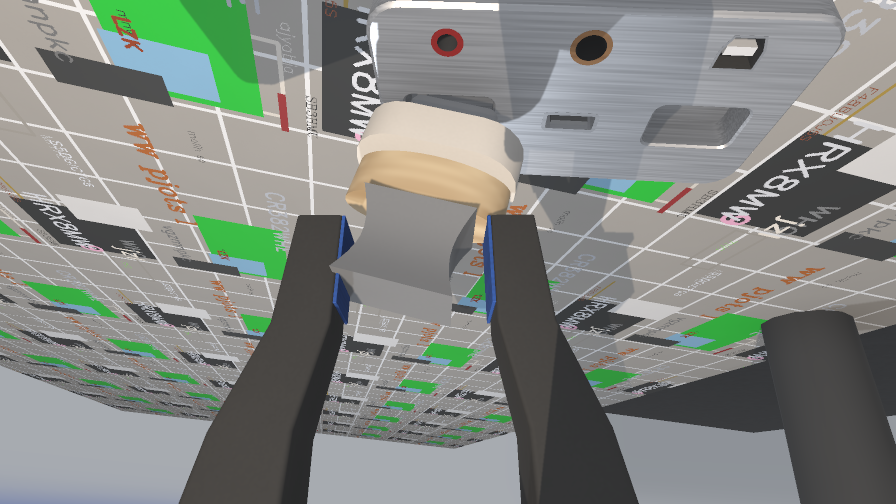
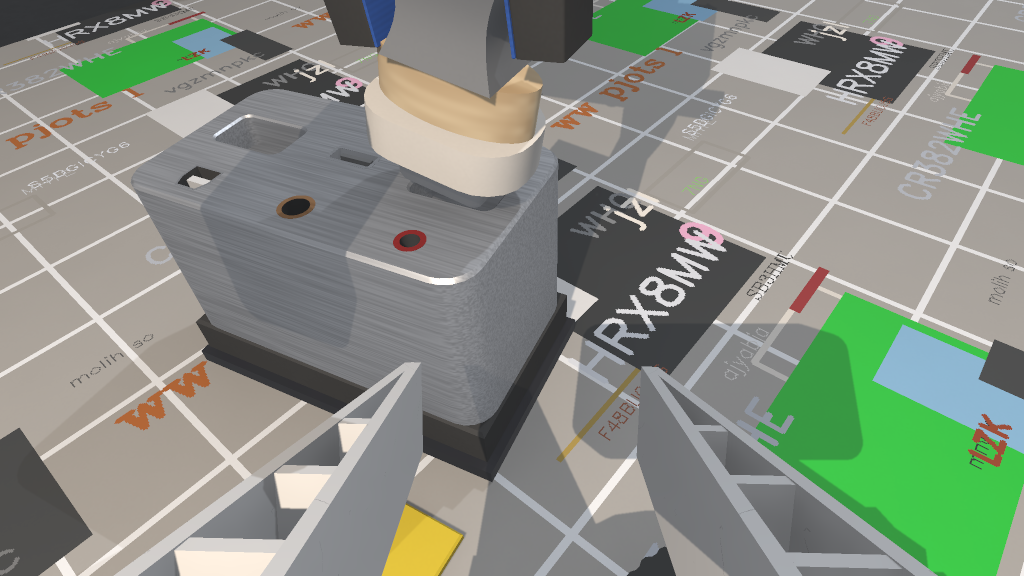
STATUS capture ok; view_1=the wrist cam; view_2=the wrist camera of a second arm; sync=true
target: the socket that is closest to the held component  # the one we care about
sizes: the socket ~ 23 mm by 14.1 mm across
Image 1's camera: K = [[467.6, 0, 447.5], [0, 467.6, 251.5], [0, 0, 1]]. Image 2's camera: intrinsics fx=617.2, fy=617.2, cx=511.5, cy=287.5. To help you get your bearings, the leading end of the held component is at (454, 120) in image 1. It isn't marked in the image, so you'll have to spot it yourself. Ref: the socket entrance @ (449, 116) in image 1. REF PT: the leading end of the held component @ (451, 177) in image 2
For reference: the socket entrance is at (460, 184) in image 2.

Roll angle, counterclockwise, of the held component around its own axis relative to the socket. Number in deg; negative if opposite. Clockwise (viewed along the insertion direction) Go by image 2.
-2

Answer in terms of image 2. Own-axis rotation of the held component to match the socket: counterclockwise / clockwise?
Counterclockwise

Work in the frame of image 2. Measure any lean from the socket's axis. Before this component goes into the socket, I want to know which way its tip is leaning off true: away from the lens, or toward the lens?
Away from the lens

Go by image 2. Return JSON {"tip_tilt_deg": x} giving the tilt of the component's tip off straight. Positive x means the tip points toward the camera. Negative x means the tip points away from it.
{"tip_tilt_deg": -6}

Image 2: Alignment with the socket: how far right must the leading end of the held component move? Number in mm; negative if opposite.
1.9

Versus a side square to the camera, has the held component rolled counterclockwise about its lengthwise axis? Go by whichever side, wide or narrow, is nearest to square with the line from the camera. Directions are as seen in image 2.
No

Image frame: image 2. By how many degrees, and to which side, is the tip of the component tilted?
8° to the left

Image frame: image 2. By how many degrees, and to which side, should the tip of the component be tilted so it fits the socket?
8° to the right

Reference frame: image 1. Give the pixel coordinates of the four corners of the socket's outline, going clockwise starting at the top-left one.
(404, 94), (493, 98), (490, 136), (409, 132)

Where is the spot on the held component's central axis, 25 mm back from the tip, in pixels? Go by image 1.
(428, 195)

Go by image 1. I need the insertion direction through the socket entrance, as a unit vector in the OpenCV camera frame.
[0.08, -0.88, 0.46]

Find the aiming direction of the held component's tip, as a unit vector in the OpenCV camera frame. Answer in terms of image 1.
[0.25, -0.86, 0.45]

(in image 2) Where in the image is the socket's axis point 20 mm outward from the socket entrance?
(451, 108)

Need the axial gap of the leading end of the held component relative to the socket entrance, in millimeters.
2.0

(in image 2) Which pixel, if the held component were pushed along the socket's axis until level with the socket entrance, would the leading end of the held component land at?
(452, 184)

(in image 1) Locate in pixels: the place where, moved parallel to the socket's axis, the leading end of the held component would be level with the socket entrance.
(455, 114)
